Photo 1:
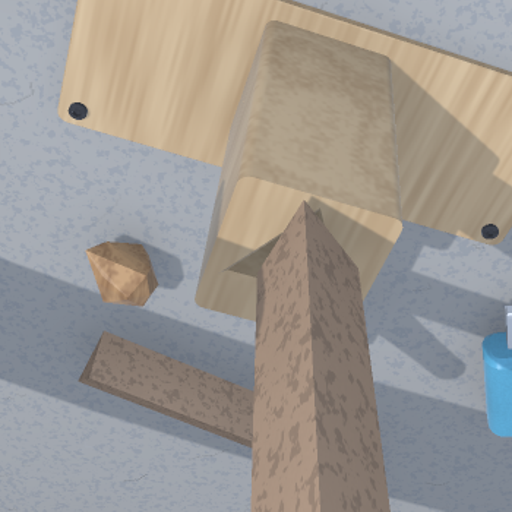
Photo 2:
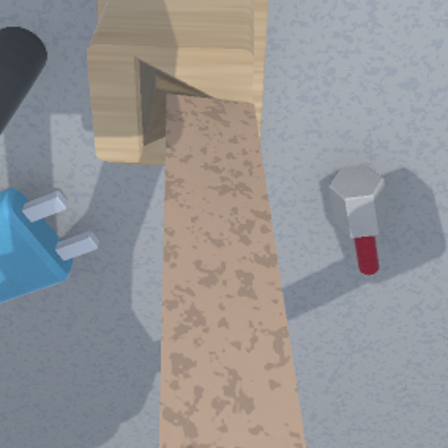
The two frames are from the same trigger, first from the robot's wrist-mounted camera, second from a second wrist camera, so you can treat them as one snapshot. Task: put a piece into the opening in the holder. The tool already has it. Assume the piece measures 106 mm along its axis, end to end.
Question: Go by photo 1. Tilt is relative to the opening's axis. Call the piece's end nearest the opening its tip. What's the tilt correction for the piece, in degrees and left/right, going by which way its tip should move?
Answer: 4° right

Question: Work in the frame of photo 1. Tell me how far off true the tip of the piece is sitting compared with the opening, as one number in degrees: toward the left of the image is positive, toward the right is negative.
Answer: 4°

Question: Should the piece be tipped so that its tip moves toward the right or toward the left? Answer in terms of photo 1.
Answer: Its tip should move toward the right.

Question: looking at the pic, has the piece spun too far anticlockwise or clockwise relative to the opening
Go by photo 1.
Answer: anticlockwise

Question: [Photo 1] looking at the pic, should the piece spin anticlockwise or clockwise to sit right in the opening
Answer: clockwise

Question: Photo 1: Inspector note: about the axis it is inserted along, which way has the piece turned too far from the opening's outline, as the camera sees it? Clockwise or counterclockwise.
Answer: counterclockwise

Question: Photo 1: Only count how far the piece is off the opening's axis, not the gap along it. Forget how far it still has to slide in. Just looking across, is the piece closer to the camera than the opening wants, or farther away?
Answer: closer

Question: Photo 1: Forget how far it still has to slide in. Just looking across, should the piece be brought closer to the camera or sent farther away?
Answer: farther away

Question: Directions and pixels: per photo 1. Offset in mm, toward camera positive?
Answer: 8.3 mm

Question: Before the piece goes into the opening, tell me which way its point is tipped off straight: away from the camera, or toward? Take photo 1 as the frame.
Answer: Away

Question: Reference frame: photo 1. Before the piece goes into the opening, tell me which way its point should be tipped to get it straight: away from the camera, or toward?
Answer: Toward

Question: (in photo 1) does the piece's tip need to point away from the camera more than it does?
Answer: no

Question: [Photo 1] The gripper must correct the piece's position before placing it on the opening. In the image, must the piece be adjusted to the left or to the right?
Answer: To the left

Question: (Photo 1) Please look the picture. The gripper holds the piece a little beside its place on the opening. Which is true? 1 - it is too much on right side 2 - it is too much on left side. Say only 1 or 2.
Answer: 1

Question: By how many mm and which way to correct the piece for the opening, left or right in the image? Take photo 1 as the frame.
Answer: 2.2 mm left
